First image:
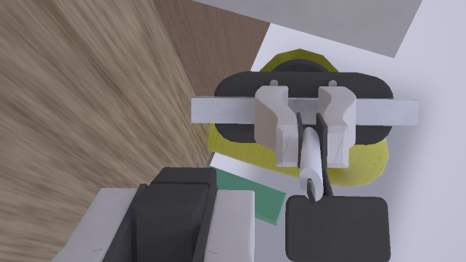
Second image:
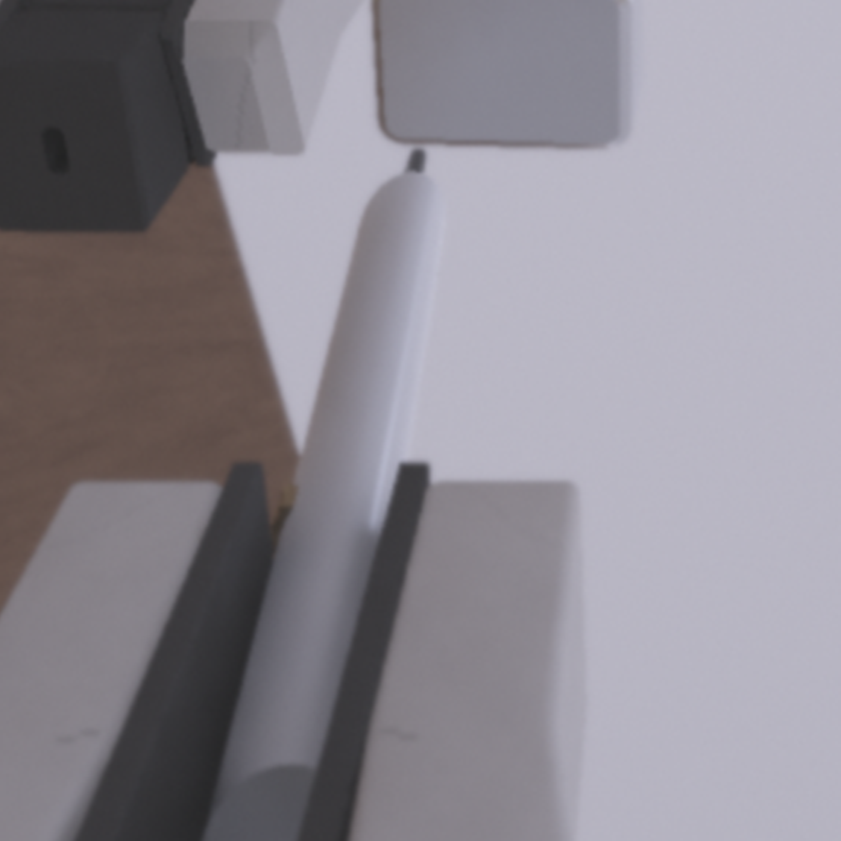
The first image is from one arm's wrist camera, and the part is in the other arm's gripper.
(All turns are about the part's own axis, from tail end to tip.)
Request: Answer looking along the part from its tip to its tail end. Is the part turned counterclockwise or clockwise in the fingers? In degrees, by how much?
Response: 21° counterclockwise

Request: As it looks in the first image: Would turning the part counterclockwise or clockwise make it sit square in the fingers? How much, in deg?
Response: 21° clockwise
